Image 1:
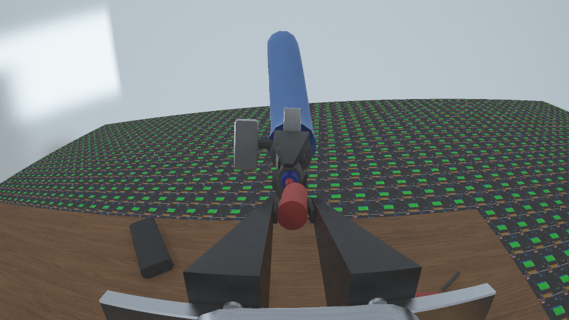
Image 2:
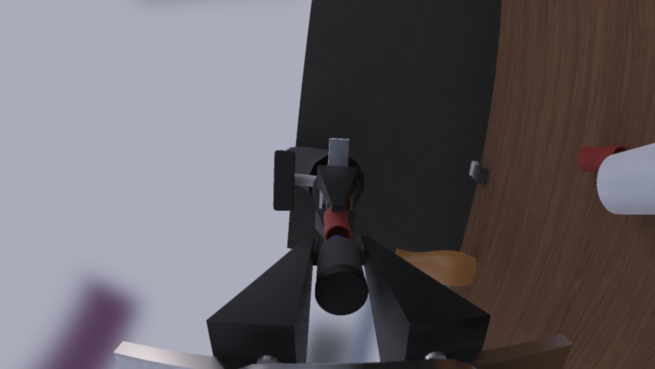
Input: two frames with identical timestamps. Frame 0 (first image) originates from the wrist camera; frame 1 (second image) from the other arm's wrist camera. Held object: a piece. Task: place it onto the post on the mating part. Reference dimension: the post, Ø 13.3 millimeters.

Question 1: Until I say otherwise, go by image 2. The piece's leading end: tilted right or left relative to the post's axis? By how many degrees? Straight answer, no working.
Right, 0.9 degrees
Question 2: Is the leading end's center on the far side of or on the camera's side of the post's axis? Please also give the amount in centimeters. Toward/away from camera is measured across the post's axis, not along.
Far side, 0.45 cm
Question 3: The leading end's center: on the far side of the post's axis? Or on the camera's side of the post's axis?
Far side
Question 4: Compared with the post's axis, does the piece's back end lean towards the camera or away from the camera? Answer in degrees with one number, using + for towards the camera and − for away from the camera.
+2.0
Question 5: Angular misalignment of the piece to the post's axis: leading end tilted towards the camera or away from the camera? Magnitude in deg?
Away, 2.0 degrees
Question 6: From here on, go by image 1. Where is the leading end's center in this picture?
[295, 194]
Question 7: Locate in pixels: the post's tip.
[289, 185]
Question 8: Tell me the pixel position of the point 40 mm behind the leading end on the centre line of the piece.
[292, 215]
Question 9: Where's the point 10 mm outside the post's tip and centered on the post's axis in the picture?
[288, 189]
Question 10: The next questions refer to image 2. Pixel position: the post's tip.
[337, 240]
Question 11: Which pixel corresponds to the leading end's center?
[338, 237]
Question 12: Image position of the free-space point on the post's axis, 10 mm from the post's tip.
[336, 234]
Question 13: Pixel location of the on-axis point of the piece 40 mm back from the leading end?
[335, 217]
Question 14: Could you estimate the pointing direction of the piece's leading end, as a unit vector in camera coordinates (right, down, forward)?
[0.02, 0.20, -0.98]
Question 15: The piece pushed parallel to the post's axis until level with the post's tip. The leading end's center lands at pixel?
[339, 248]
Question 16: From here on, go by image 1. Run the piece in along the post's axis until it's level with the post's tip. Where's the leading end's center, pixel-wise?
[295, 187]
